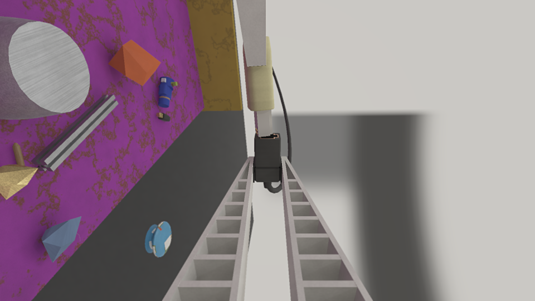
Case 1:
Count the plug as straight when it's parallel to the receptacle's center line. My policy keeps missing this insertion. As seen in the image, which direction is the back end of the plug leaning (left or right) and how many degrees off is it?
Left, 4 degrees

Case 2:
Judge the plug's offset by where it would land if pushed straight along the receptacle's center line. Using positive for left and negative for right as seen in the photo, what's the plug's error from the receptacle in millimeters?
+2.8 mm
